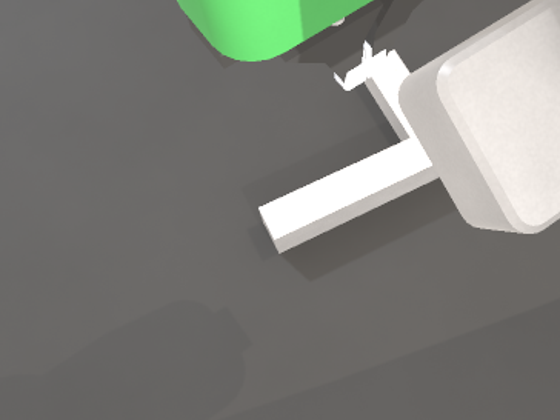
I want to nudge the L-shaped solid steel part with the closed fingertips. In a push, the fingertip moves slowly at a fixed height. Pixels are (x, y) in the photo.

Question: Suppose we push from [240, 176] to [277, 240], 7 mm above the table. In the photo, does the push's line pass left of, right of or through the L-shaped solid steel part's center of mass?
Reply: Left of it

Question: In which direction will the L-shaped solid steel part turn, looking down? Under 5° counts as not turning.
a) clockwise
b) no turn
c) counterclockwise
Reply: c
